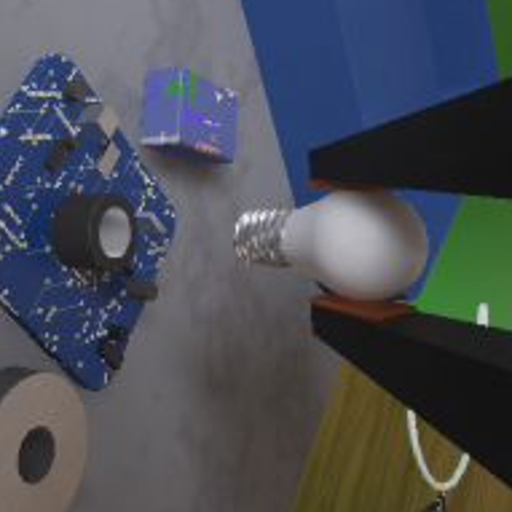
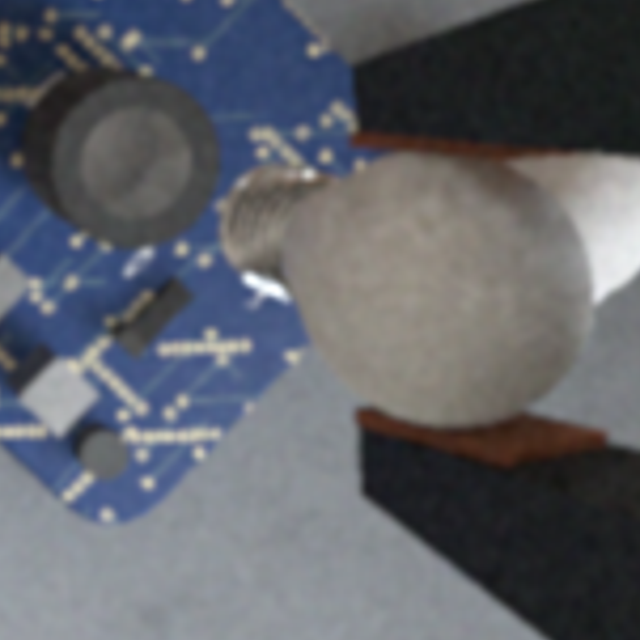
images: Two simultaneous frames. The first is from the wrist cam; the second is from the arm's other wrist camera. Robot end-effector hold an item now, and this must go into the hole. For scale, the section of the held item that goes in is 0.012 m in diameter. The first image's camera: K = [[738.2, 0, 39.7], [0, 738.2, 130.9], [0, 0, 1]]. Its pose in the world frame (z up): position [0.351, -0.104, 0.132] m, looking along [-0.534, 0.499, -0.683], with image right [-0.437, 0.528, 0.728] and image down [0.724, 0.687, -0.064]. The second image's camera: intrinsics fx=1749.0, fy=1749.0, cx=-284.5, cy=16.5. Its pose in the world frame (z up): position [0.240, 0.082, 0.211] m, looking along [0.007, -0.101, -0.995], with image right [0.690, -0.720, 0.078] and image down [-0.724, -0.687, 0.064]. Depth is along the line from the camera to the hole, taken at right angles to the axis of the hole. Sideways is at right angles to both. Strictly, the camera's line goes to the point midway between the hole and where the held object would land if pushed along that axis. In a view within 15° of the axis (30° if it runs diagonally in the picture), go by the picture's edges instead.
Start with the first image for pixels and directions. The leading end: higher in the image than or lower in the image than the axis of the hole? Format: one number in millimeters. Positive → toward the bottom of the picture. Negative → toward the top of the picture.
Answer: 0.0
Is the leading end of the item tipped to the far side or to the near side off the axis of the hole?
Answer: Far side
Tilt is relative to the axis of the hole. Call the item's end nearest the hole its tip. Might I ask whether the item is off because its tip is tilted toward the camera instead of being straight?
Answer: No
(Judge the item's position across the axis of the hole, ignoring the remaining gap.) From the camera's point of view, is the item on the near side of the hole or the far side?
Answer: The near side.
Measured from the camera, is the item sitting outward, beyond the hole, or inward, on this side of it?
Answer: Inward
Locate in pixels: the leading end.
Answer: (248, 237)
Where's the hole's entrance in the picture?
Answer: (115, 232)
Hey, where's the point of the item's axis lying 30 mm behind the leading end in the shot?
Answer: (387, 243)
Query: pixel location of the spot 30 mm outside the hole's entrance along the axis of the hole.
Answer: (222, 236)
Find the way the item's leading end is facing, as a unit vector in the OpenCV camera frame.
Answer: [-0.64, 0.08, 0.77]
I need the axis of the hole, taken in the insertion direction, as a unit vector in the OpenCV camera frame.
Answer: [-0.73, 0.06, 0.68]
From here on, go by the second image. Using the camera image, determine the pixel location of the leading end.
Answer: (274, 223)
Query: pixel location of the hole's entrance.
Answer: (136, 163)
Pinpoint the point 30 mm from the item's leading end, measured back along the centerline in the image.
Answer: (476, 298)
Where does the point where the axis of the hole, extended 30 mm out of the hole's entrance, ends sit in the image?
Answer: (234, 209)
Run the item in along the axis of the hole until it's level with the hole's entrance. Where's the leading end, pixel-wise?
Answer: (145, 164)
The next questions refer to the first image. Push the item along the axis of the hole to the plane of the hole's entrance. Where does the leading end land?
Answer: (112, 232)
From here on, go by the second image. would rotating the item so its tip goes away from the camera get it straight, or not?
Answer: yes
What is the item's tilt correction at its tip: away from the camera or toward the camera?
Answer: The tip needs 7° away from the camera.
